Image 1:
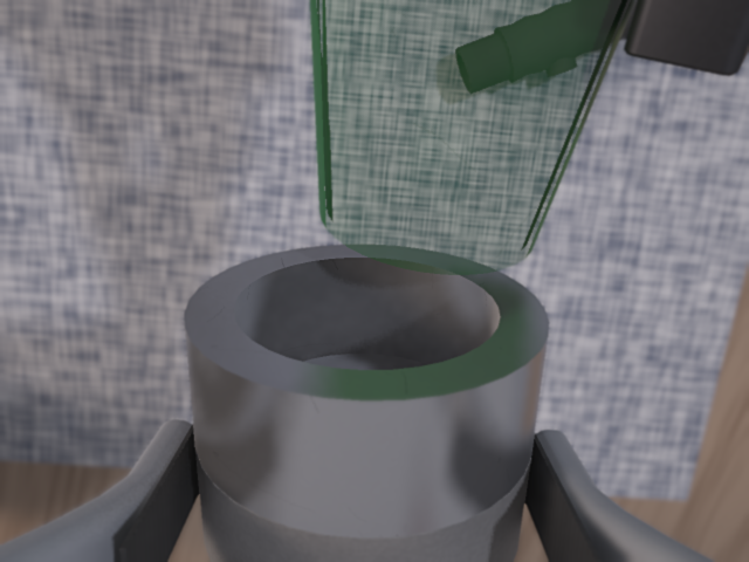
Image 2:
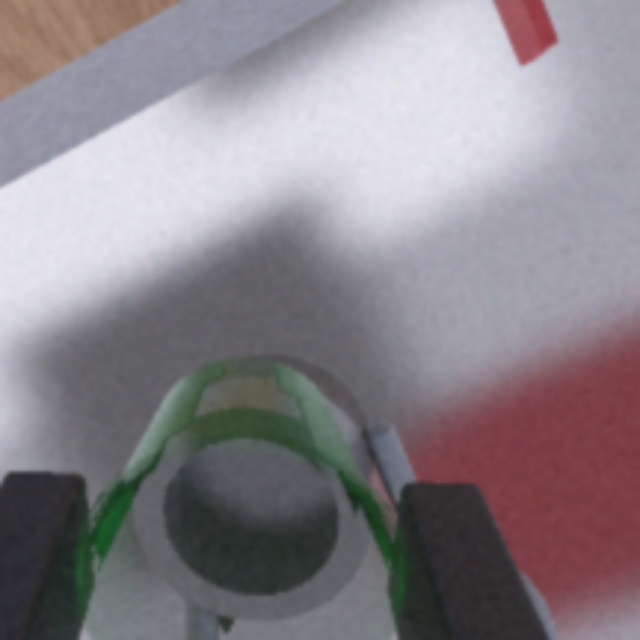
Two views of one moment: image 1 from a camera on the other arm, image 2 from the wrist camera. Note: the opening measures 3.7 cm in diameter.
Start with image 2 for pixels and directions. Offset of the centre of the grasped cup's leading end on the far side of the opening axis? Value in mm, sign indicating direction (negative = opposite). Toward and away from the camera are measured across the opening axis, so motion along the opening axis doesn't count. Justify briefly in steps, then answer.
Image 2: leading end at [245, 442], opening at [250, 520]
Image 1: leading end at [427, 219], opening at [366, 304]
Let g be the gap along the axis, d the offset away from image 2's camera, and s the offset to the right in image 2
s ≈ -6.0 mm
In image 2 it looks -13.9 mm out along the axis: 0.49 g + 0.87 d + 0.03 s = -13.9
In image 1 it looks 13.8 mm out along the axis: 0.91 g - 0.3 d - 0.29 s = 13.8
Solving: g = 6.8 mm, d = -19.6 mm
Final answer: -19.6
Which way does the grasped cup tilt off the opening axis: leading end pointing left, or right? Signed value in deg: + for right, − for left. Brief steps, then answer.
Leading end at [245, 442]
30 mm back along its center line: [243, 530]
If it were straight, that would be at [215, 516]
The difference has a component of 30.4 px right
At about 6.35 px/mm, that's 30.4 / 6.35 = 4.8 mm
Its tail end leans asin(4.8 / 30) = 9° that way, so its leading end points left
Final answer: -9
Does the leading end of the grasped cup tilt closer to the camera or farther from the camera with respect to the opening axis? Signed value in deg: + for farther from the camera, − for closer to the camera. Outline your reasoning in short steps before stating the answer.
Leading end at [245, 442]
30 mm back along its center line: [243, 530]
If it were straight, that would be at [215, 516]
The difference has a component of 5.7 px farther from the camera
At about 5.5 px/mm, that's 5.7 / 5.5 = 1.0 mm
Its tail end leans asin(1.0 / 30) = 2° that way, so its leading end points closer to the camera
Final answer: -2
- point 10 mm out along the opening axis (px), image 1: [368, 236]
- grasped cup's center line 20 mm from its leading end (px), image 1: [448, 96]
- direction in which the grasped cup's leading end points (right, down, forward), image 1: [-0.11, 0.85, 0.52]
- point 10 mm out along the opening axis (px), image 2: [242, 544]
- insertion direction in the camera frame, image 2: [0.13, -0.42, 0.90]
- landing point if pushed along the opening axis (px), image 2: [251, 429]
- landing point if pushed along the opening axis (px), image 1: [424, 259]
